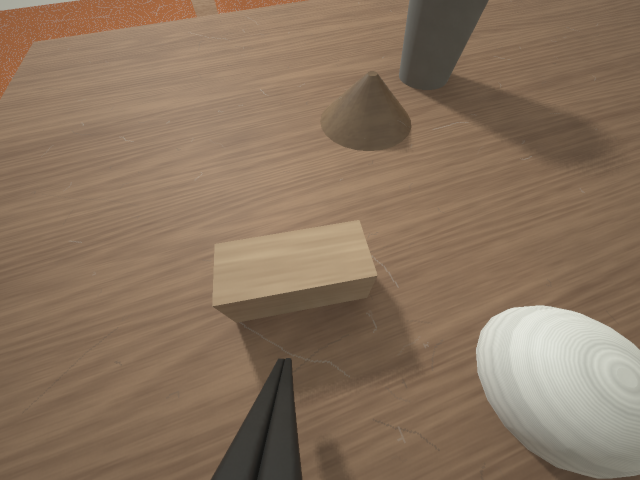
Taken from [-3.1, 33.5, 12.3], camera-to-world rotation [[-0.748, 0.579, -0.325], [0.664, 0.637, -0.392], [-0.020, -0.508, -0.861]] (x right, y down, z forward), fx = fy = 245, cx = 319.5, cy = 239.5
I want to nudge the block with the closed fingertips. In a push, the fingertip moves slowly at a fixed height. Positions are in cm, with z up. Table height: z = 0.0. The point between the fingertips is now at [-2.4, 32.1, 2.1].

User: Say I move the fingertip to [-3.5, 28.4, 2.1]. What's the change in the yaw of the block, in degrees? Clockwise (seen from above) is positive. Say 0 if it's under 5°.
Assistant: 23
